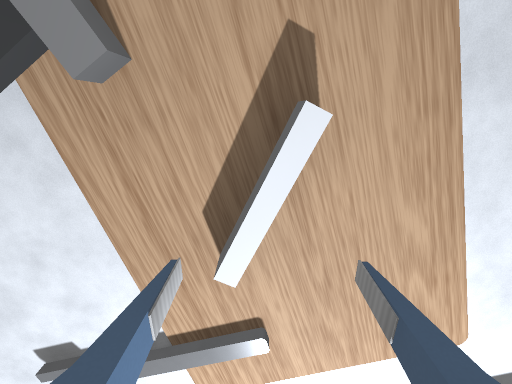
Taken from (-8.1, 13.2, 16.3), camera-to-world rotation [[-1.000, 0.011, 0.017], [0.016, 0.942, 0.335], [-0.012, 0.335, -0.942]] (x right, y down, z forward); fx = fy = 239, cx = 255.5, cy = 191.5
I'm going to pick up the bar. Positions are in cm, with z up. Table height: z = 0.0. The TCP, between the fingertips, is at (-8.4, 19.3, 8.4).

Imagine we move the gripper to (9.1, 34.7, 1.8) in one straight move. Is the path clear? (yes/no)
yes

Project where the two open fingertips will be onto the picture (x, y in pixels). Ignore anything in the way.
(28, 368) and (106, 369)
